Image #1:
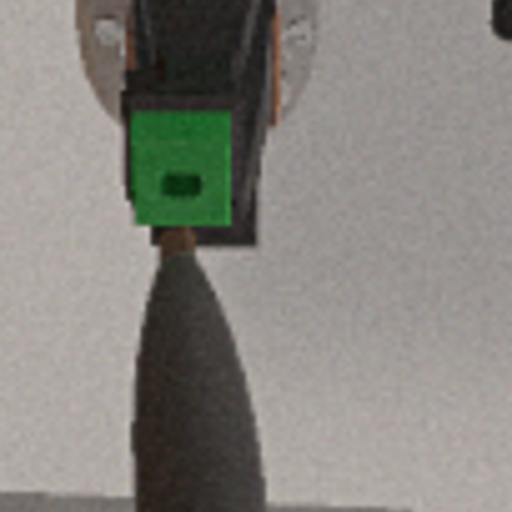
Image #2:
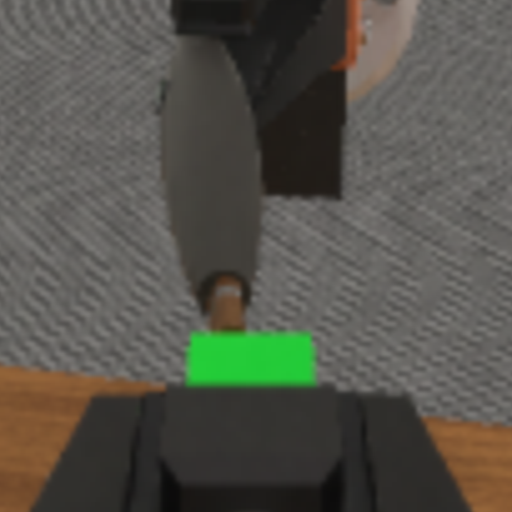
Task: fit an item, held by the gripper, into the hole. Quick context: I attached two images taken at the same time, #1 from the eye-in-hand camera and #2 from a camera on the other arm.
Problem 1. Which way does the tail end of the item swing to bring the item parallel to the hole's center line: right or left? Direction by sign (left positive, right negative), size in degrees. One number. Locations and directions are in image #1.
4
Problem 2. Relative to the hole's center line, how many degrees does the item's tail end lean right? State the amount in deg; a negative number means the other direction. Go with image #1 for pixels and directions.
4
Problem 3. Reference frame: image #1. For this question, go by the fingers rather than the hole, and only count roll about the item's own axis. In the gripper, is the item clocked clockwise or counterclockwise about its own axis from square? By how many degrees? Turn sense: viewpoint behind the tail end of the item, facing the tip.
Unclear from this view: probably between 2° clockwise and 25° counterclockwise. I'd look again from closer, or from another side.
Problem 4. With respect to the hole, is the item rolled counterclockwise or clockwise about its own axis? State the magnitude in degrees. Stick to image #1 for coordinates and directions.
Unclear from this view: somewhere between 2° counterclockwise and 30° counterclockwise. I'd look again from closer, or from another side.
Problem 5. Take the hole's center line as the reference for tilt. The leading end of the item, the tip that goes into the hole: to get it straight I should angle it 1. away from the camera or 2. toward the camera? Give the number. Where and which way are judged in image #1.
1
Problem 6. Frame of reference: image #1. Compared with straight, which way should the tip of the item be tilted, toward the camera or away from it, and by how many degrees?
Away from the camera, 3°
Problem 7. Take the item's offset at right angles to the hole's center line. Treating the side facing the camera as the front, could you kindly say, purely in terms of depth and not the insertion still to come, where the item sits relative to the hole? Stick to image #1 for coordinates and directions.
Behind it
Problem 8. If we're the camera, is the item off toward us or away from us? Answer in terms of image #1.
away from us
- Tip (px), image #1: [175, 238]
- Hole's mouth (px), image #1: [181, 185]
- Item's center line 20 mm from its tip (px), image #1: [184, 327]
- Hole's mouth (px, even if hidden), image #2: [250, 395]
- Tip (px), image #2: [228, 344]
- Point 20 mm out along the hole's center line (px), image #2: [250, 296]
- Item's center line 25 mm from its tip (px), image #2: [216, 224]
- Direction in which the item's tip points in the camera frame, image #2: [0.06, 0.59, -0.80]
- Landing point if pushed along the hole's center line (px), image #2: [227, 399]
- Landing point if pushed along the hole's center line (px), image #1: [177, 202]
